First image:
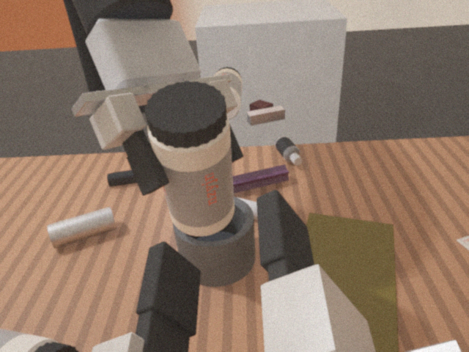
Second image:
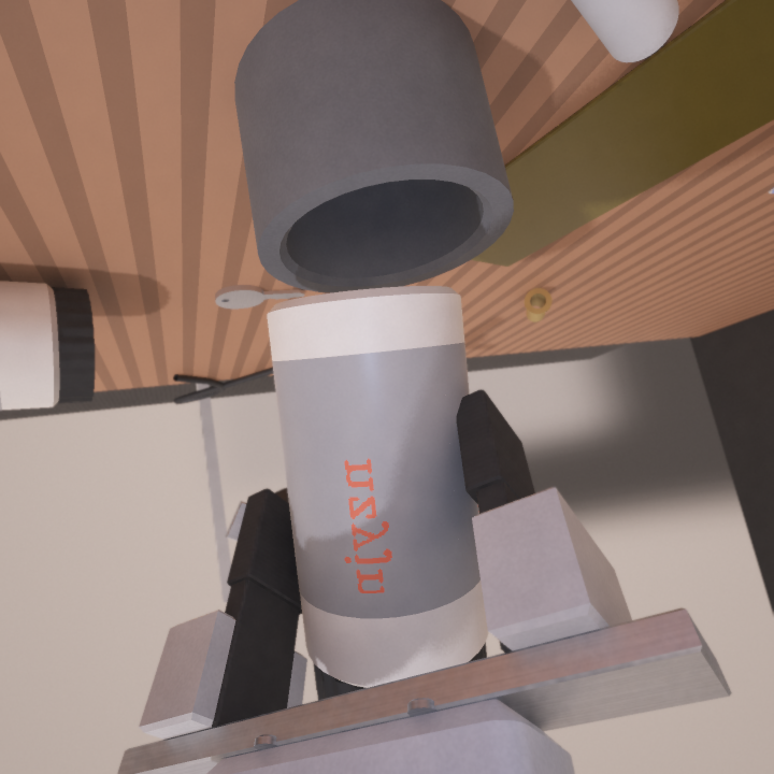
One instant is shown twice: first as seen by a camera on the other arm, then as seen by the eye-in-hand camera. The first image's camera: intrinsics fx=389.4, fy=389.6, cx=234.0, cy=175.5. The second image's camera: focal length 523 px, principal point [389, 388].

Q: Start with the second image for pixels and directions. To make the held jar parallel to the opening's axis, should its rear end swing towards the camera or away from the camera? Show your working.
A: If it were straight, the held jar would be seen about 70° from end-on
It's seen about 85° from end-on
Its rear end leans 85 - 70 = 15° away from the camera, so its leading end points towards the camera
Final answer: Towards
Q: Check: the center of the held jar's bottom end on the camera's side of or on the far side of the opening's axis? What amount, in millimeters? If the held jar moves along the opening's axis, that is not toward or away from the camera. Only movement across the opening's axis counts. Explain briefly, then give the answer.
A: The second image: leading end at [363, 298], opening at [387, 243]
The first image: leading end at [202, 210], opening at [213, 218]
Let g be the gap along the axis, d the offset away from the second image's camera, and s the offset to the right in the second image
s ≈ -8.8 mm
In the second image it looks 12.7 mm out along the axis: 0.9 g + 0.43 d + 0.01 s = 12.7
In the first image it looks 7.2 mm out along the axis: 0.78 g - 0.6 d + 0.18 s = 7.2
Solving: g = 13.1 mm, d = 2.4 mm
Final answer: 2.4 mm to the far side
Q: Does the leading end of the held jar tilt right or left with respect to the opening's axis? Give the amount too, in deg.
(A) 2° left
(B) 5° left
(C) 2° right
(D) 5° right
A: D
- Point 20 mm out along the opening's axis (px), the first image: [211, 198]
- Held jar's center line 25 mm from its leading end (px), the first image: [199, 190]
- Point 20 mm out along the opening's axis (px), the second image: [401, 314]
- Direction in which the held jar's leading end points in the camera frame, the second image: [-0.10, -0.99, -0.09]
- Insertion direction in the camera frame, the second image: [-0.18, -0.97, 0.18]
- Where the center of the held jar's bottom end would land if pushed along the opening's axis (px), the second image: [355, 253]
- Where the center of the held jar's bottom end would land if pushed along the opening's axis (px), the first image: [204, 222]
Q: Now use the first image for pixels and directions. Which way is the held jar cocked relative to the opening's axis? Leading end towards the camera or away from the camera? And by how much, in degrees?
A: 16° away
